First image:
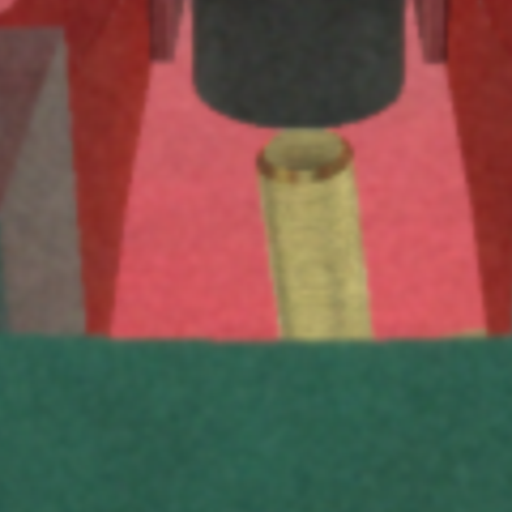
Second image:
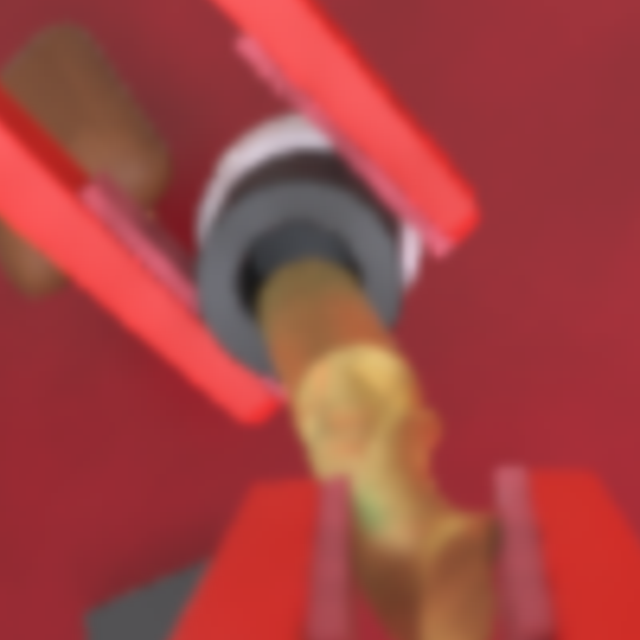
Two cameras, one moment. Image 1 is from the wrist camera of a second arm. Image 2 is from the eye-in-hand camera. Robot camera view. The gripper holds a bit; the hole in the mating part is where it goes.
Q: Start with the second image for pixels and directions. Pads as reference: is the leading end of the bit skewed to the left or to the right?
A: Left
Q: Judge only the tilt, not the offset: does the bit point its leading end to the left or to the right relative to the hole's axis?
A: Left
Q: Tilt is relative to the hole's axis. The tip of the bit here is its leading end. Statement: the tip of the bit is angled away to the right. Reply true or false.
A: false
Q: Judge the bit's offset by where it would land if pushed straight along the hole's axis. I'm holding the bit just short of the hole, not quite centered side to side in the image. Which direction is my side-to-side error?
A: Rightward.
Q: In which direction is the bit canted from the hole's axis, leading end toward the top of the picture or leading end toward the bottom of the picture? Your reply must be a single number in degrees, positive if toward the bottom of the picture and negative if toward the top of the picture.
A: 0
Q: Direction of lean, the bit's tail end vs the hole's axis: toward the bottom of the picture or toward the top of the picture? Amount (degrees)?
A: 0°
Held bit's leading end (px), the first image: (303, 148)
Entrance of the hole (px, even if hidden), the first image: (298, 85)
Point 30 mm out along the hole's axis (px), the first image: (298, 348)
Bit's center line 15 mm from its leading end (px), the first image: (318, 270)
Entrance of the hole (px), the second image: (299, 284)
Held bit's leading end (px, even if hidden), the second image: (310, 309)
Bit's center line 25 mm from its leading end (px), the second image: (344, 378)
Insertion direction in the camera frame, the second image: [0.03, -0.28, 0.96]
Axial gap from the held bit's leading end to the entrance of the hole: 7.4 mm
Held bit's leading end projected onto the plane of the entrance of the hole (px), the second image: (313, 292)
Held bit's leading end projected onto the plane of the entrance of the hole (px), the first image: (303, 78)
